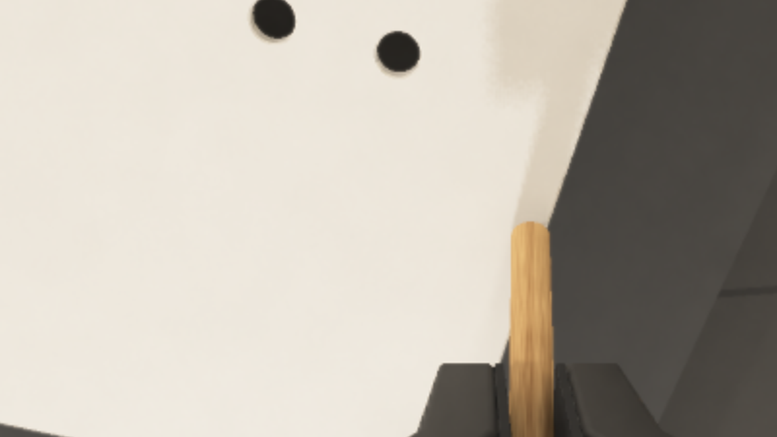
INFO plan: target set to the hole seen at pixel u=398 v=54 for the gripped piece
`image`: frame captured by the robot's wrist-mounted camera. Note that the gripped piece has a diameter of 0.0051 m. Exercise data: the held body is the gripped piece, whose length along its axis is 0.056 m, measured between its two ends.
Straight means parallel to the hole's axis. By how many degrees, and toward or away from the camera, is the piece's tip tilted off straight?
16 degrees, toward the camera.
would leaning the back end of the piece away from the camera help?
no
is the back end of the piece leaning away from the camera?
yes
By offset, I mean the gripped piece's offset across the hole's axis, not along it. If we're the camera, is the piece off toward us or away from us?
away from us
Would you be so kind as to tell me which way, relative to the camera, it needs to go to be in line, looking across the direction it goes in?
Toward the camera
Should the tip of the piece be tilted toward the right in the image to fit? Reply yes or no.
no
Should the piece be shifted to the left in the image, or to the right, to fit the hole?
It should be shifted to the left.
